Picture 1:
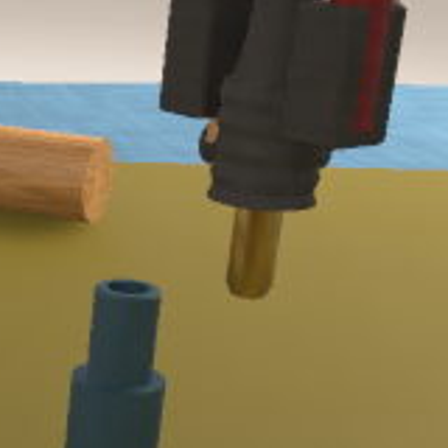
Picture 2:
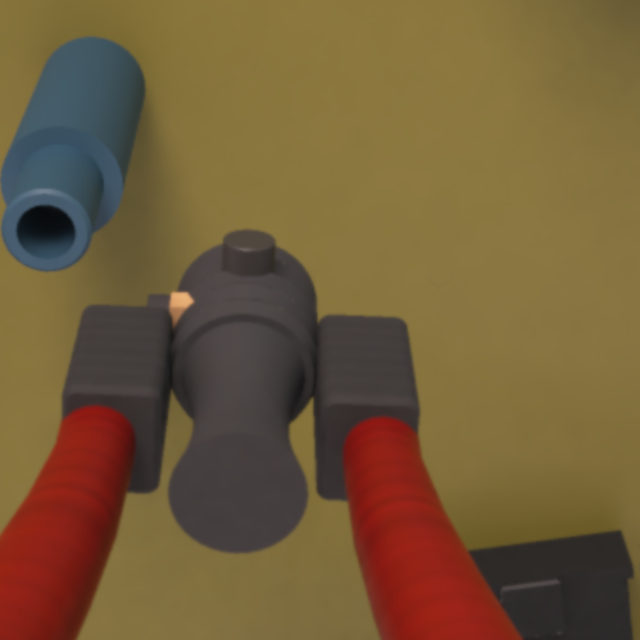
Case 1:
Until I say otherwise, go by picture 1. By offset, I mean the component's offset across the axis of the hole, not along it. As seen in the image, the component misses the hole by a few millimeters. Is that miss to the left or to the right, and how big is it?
To the right, 15.1 mm

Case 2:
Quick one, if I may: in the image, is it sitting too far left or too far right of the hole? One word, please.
right

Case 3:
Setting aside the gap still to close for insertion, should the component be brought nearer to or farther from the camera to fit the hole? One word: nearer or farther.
farther

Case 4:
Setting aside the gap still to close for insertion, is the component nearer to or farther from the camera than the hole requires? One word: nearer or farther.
nearer

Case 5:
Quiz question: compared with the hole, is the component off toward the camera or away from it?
Toward it
